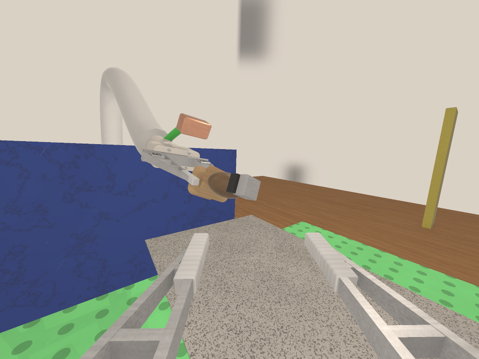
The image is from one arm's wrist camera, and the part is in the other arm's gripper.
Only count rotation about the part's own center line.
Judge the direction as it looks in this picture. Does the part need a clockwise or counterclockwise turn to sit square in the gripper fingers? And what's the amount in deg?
counterclockwise, 15.6 deg
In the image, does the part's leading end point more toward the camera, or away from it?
toward
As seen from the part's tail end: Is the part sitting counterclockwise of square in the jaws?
yes
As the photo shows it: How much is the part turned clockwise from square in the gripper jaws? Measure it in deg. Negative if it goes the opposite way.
15.6
